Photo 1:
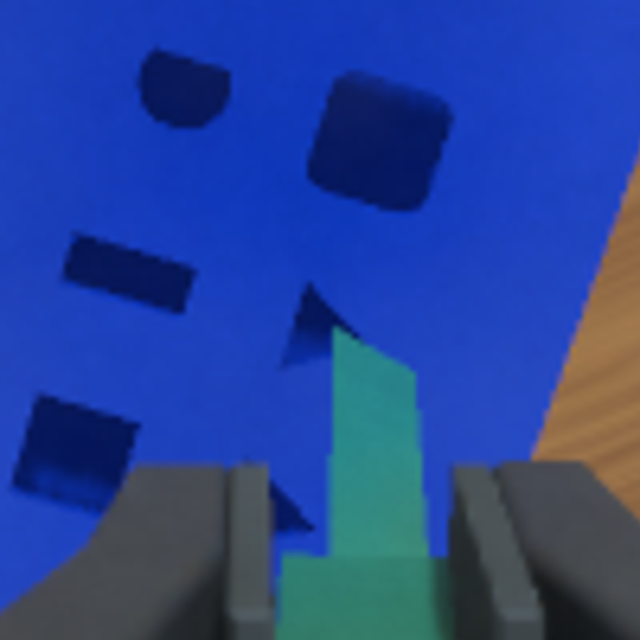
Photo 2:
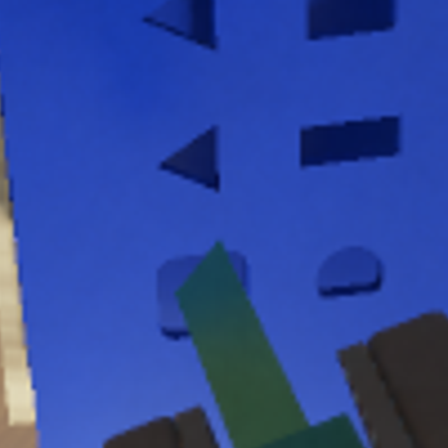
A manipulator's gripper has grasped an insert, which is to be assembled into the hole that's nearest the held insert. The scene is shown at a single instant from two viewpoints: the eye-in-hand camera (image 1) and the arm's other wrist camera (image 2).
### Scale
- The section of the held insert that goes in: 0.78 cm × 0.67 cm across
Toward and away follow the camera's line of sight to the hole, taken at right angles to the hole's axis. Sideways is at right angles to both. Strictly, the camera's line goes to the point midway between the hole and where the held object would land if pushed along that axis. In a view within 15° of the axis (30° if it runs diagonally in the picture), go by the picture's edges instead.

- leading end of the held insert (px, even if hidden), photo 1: (360, 370)
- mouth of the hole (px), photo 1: (318, 333)
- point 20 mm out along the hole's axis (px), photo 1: (324, 377)
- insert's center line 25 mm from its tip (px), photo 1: (361, 473)
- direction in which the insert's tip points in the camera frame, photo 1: [0.08, -0.39, 0.91]
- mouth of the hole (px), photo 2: (196, 161)
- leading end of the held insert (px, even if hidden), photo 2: (212, 276)
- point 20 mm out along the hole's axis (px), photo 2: (221, 228)
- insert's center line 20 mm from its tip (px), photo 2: (240, 340)
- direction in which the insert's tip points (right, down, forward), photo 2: [0.01, -0.47, 0.88]
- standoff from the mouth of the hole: 26.3 mm
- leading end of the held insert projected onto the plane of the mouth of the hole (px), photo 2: (181, 184)
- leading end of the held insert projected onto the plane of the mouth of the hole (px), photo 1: (348, 311)
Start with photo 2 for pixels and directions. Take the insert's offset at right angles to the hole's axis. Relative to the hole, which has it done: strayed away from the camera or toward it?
away
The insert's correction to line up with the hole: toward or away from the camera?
Toward
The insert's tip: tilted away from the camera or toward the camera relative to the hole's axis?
away
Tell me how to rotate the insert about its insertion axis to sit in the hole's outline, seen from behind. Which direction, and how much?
Clockwise, 17 degrees
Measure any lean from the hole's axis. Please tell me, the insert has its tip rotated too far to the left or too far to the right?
Too far to the left.
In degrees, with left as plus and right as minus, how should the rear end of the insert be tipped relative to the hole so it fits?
+2°
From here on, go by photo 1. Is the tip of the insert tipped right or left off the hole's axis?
right
